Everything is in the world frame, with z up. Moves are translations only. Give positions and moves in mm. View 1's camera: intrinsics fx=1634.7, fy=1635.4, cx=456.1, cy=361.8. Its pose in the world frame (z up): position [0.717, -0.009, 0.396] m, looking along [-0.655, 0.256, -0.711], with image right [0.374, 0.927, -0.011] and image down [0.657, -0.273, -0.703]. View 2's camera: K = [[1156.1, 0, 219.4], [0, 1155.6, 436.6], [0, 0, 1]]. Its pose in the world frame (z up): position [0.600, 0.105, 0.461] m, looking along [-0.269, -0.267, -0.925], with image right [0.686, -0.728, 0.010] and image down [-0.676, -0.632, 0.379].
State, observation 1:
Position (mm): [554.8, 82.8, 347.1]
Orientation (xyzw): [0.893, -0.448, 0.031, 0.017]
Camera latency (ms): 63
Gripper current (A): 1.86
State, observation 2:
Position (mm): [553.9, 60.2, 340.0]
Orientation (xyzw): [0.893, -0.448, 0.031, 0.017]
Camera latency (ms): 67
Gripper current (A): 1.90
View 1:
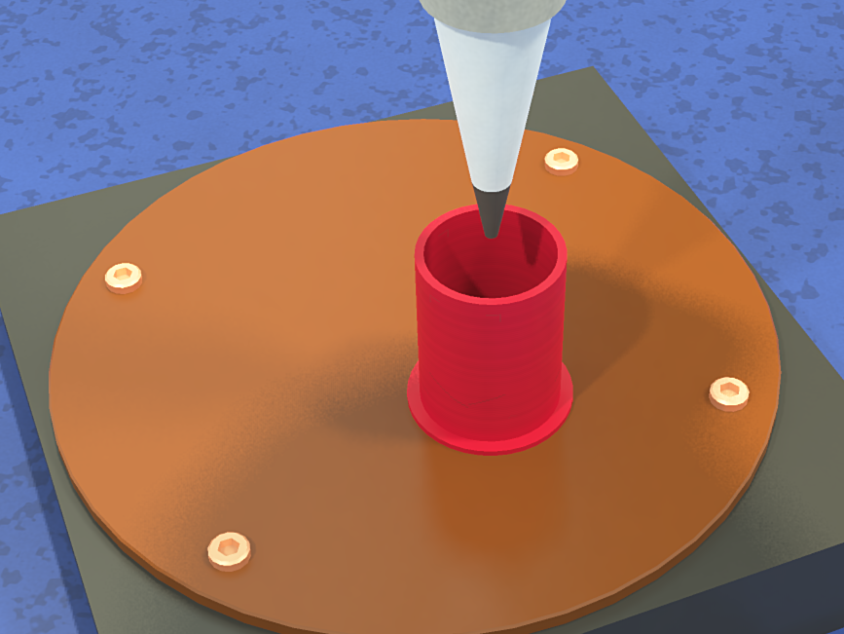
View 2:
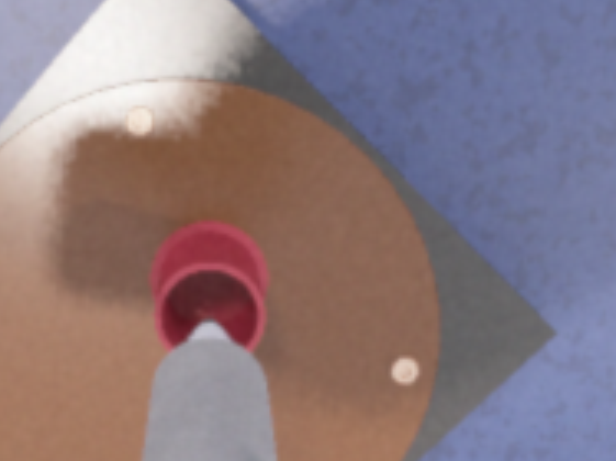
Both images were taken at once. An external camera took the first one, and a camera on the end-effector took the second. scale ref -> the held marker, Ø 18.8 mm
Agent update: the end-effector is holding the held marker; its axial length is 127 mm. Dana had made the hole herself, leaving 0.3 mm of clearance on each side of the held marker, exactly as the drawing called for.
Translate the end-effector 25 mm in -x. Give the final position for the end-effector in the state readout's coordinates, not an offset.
[528.9, 60.2, 340.0]

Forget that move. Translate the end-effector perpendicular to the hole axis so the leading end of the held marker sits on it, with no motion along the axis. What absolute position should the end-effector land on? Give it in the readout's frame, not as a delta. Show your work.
Now at [553.9, 60.2, 340.0]
Move by [0.0, -0.1, 0.0]
x: 553.9 + 0.0 = 553.9
y: 60.2 - 0.1 = 60.1
z: 340.0 + 0.0 = 340.0
So: [553.9, 60.1, 340.0]

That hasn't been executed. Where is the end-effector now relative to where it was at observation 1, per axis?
[-0.9, -22.6, -7.1]

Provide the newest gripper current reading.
1.90 A
